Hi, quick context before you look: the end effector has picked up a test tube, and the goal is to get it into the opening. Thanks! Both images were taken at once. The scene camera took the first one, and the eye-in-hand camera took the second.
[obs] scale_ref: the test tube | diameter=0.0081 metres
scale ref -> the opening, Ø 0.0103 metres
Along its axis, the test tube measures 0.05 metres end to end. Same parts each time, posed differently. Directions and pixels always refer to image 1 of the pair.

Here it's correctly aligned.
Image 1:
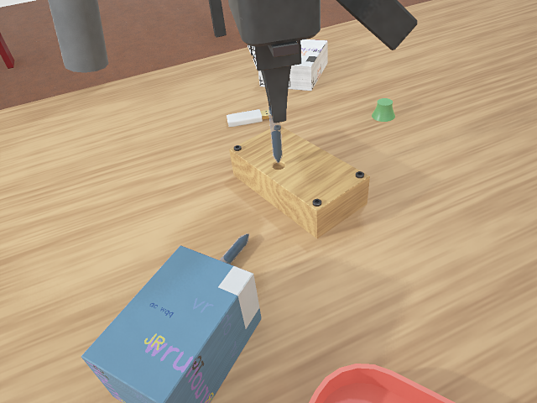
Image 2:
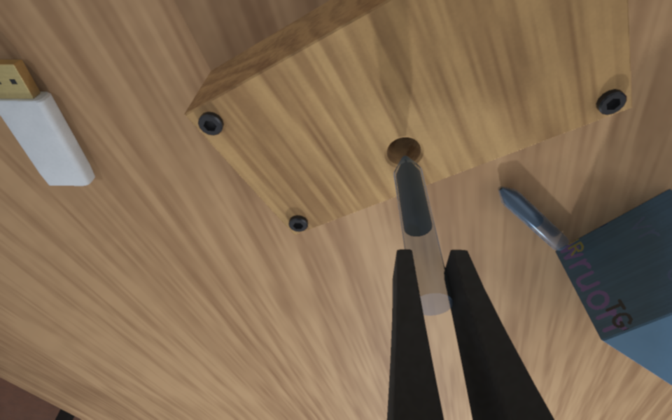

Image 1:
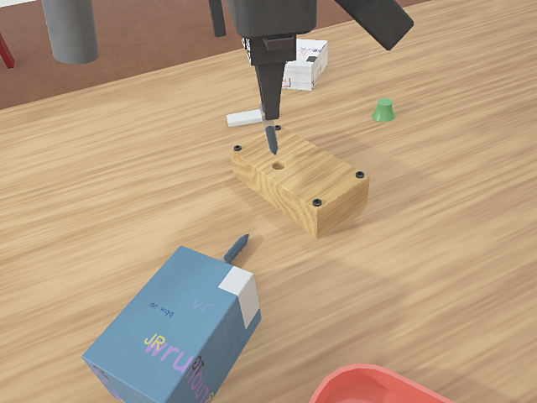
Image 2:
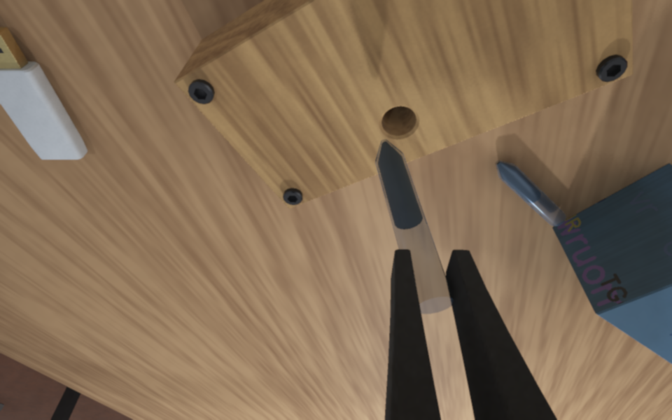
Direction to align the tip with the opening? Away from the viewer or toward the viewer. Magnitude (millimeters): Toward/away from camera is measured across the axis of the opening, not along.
Toward, 4.6 mm
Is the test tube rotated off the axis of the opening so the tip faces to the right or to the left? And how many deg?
Right, 5°
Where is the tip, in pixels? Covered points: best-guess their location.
(275, 154)
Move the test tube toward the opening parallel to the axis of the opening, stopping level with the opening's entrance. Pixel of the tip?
(275, 162)
